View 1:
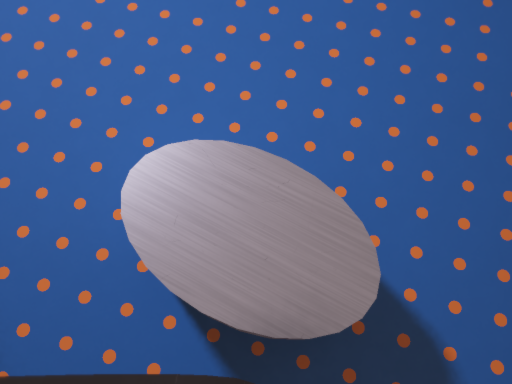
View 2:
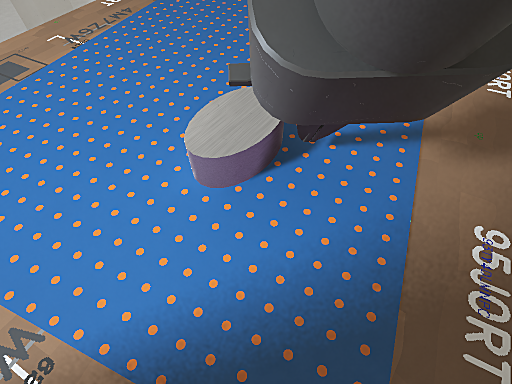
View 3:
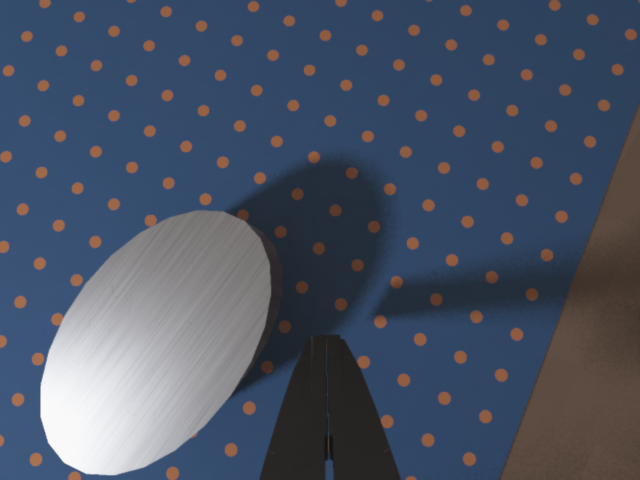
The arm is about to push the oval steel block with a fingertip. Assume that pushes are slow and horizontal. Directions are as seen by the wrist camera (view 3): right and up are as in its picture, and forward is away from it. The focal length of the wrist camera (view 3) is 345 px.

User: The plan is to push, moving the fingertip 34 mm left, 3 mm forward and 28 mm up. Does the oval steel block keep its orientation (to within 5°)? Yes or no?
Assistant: No
